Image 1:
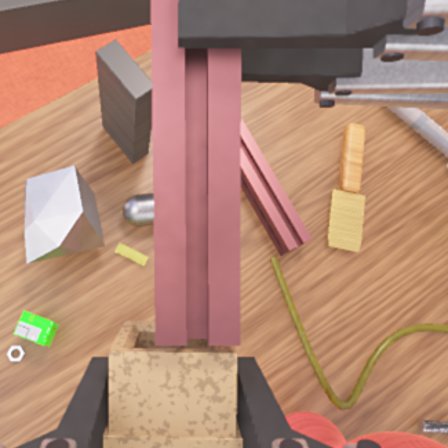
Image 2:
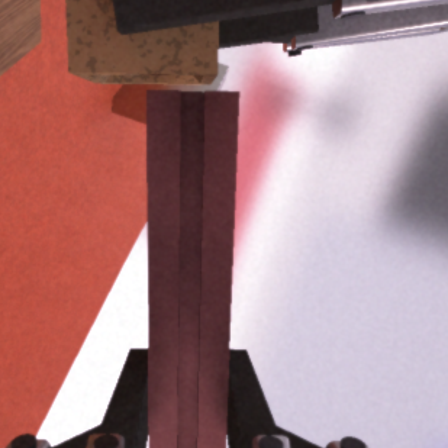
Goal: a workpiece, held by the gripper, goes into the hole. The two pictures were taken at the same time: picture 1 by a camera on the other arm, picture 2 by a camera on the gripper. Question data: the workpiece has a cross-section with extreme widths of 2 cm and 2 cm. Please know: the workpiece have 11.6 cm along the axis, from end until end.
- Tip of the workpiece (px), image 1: (196, 334)
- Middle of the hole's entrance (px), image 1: (174, 335)
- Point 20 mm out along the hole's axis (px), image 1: (174, 264)
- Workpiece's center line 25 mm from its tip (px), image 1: (196, 236)
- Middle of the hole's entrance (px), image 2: (149, 79)
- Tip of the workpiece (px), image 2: (192, 92)
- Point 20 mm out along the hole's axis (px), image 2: (149, 162)
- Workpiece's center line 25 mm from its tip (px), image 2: (190, 197)
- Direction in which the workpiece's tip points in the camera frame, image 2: [0.01, -0.97, -0.24]
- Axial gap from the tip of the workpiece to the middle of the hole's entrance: 3.2 mm
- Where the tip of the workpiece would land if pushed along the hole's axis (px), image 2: (192, 78)
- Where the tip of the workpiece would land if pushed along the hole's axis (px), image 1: (196, 346)
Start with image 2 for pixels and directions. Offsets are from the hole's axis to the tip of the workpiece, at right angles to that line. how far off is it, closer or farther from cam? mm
closer, 6.4 mm
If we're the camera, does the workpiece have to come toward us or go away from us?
away from us
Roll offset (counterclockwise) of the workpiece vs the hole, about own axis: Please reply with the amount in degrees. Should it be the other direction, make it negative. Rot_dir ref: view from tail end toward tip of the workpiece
0.0
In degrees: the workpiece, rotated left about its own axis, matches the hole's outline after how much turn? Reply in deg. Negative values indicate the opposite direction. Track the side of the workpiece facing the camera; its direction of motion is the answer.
0.0
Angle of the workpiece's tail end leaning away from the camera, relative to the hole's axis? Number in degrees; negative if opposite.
0.8
